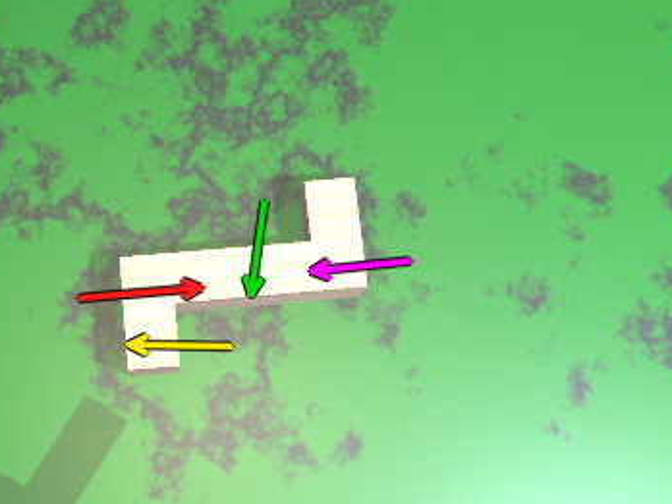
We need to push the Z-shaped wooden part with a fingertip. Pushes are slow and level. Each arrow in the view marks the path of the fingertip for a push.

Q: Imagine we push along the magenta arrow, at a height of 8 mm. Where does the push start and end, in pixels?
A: From [408, 261] to [312, 271]

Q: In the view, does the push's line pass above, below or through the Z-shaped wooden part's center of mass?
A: Through it

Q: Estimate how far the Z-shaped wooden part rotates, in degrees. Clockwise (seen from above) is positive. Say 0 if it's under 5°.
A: 0
